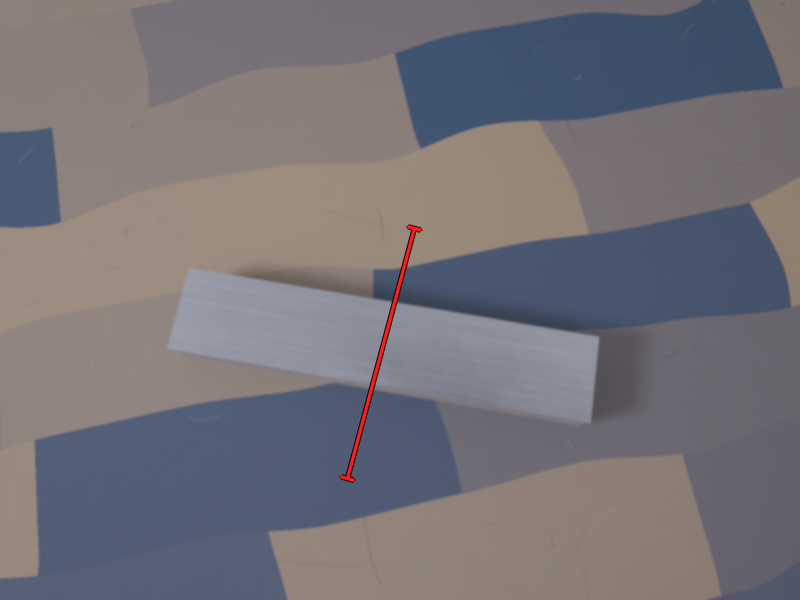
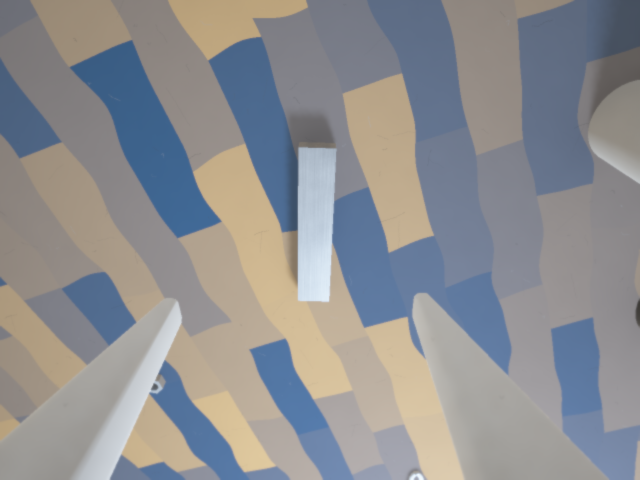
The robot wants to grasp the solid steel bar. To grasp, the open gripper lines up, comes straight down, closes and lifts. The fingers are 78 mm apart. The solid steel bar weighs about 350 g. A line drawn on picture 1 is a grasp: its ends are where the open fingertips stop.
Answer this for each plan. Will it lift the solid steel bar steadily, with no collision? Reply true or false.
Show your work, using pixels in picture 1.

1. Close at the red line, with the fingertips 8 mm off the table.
Open fingertips: [347, 478] and [414, 228]
Way in: clear.
The fingers overlap it by 7 mm from their tips.
Width at the pads: 24 mm
Once gripped, the pads press on it about 5° from head-on.
Weight: about 350 g
Center of mass: [383, 347], 0 mm horizontally from the middle of where it's gripped
The pads can hold that.
Answer: true
